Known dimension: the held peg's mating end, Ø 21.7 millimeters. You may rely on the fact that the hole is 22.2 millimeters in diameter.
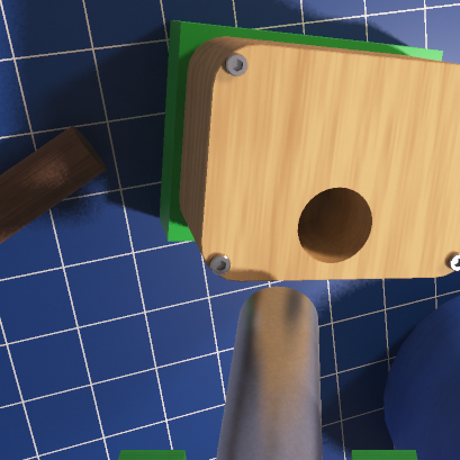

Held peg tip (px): (278, 320)
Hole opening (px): (335, 225)
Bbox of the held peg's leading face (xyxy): [238, 286, 318, 352]
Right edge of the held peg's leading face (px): (318, 321)
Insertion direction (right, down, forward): [-0.31, -0.27, 0.91]
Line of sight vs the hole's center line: 28 degrees
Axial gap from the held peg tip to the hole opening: 6 mm
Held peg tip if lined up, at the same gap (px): (343, 232)
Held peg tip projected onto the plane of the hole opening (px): (272, 311)

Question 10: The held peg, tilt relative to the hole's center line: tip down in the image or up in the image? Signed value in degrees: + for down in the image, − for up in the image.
-8

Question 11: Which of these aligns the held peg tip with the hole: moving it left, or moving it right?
Right

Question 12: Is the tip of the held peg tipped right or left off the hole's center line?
Right

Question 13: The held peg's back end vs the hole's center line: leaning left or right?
Left

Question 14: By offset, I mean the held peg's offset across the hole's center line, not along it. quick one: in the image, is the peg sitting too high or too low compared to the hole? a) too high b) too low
b
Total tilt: 20 degrees
